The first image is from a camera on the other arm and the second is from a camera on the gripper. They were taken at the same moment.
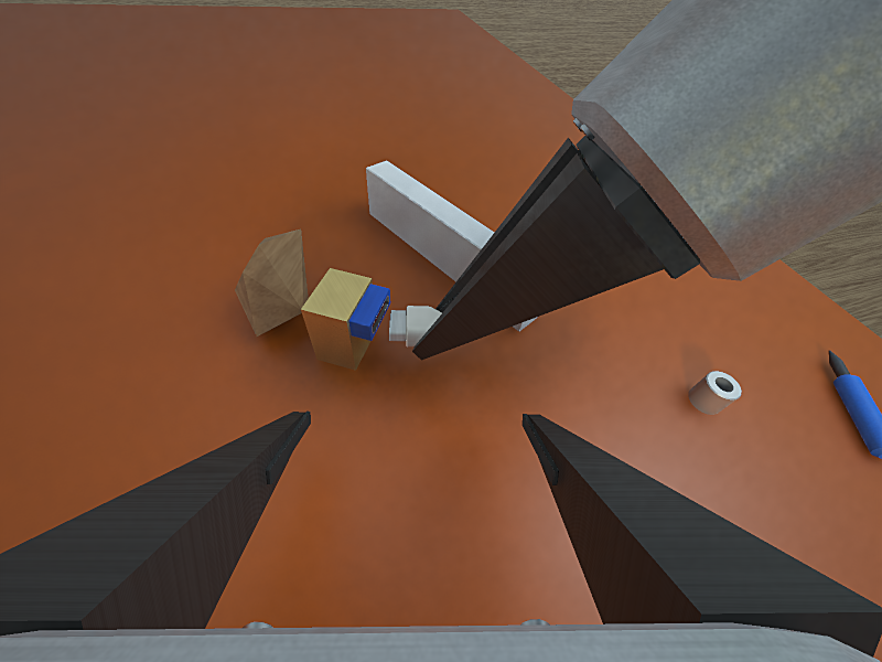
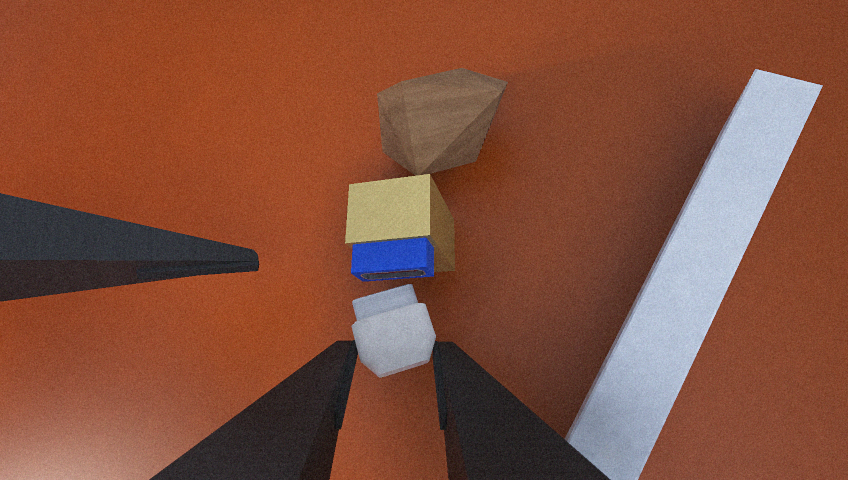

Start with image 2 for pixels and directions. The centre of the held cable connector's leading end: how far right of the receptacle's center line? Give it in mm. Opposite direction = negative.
-3.1

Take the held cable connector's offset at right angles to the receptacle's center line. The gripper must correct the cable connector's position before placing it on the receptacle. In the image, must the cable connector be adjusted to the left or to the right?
To the right

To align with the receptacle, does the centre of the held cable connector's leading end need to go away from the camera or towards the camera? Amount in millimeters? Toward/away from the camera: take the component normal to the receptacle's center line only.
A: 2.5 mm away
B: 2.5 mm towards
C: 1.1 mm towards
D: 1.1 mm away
B

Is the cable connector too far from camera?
Yes

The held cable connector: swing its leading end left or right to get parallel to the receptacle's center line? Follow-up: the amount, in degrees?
Right, 17°

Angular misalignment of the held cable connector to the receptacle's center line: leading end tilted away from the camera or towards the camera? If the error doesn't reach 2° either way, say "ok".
Away

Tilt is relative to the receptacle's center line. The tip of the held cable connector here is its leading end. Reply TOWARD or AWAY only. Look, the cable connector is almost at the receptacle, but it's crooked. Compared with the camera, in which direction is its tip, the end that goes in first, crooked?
AWAY

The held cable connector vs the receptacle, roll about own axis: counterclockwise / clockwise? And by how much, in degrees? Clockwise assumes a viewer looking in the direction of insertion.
Clockwise, 18°

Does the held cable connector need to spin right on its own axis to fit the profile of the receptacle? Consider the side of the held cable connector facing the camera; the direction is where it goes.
No
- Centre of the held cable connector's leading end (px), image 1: (389, 325)
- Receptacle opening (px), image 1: (380, 314)
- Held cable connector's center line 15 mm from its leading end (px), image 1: (422, 326)
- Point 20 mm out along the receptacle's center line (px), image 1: (422, 324)
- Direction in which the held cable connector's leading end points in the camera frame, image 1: [-0.99, -0.03, -0.10]
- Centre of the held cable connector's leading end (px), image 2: (382, 293)
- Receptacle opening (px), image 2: (392, 274)
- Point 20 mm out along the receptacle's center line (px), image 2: (391, 337)
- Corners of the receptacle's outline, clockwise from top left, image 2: (359, 274), (420, 269), (425, 274), (366, 279)
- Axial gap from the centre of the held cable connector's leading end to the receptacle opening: 5.8 mm
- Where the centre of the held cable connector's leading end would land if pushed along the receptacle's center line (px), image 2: (383, 276)
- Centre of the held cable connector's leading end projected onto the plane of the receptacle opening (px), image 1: (377, 321)

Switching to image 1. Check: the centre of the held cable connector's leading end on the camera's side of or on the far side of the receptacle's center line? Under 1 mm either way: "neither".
Camera's side

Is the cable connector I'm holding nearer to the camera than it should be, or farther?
It's nearer than it should be.
